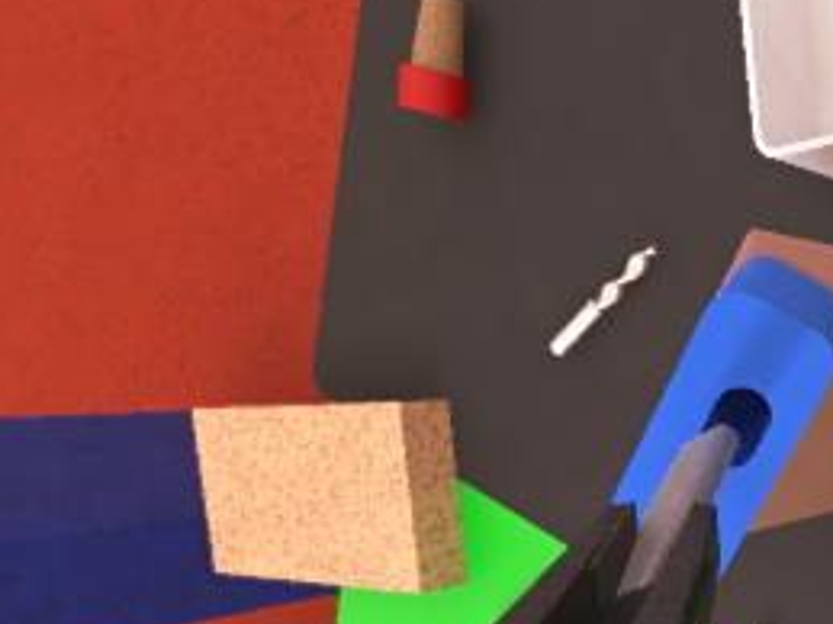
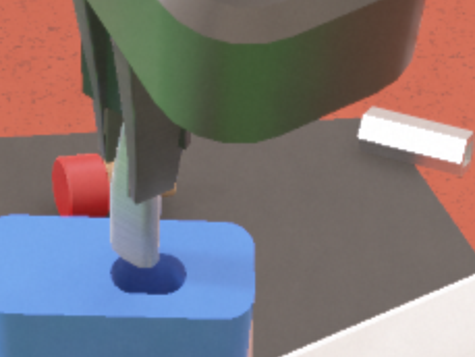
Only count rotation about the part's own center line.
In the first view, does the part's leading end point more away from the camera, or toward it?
away
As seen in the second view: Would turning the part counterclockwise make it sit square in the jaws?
no
